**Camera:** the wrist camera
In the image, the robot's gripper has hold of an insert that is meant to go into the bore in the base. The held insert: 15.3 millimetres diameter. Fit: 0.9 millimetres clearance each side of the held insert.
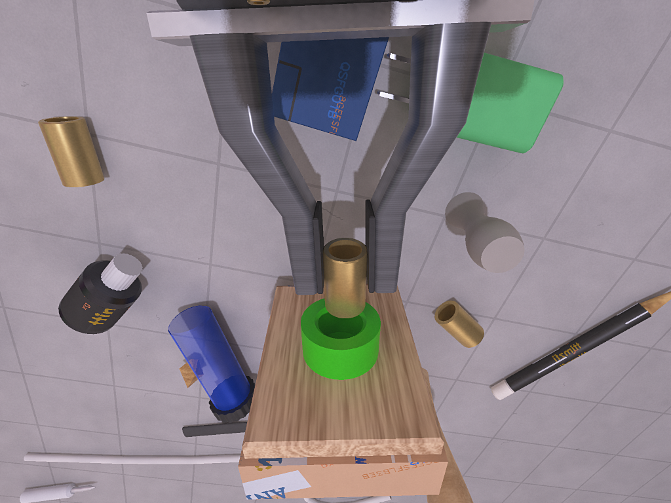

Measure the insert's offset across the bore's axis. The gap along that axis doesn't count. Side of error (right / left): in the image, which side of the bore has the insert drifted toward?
Right

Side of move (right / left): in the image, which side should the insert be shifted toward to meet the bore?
Left

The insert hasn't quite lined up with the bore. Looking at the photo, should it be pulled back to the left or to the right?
It should be pulled back to the left.

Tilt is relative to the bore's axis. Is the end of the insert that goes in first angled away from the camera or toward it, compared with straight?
away

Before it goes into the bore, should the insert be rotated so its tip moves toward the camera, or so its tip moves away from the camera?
It should be rotated so its tip moves toward the camera.

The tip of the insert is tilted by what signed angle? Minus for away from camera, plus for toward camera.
-5°

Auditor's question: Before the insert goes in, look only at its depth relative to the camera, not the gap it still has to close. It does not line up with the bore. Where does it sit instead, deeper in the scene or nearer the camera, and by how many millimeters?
Deeper in the scene, 4.7 mm
